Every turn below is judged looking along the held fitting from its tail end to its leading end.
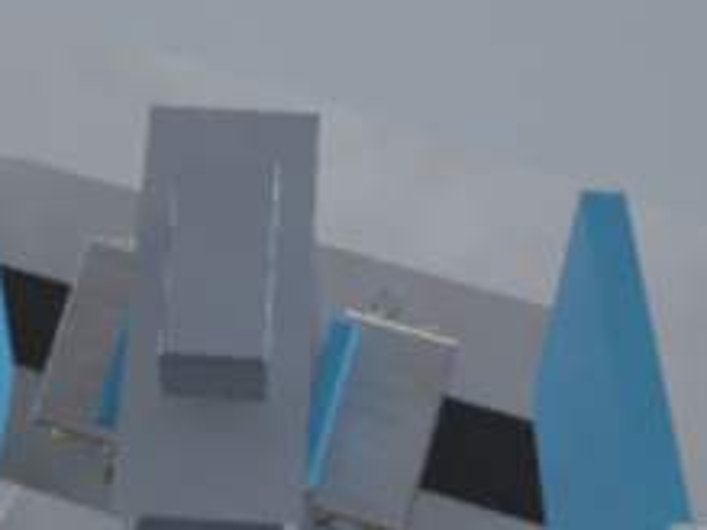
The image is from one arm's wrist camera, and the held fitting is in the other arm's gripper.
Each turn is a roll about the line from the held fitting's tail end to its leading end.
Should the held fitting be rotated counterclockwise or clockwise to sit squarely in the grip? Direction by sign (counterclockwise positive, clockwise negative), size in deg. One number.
14
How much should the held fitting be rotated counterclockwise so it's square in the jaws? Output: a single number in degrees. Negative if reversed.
14
